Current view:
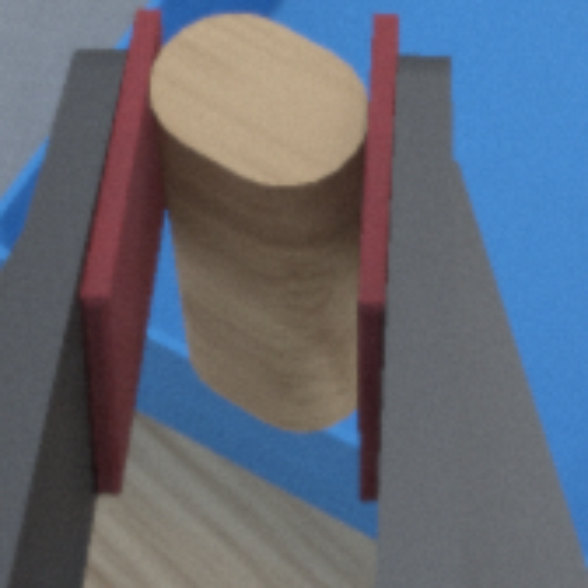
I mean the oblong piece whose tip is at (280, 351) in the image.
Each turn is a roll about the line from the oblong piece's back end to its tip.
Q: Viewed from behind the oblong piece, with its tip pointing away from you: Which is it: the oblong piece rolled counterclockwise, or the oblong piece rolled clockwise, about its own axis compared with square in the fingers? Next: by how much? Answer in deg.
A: Clockwise, 31°
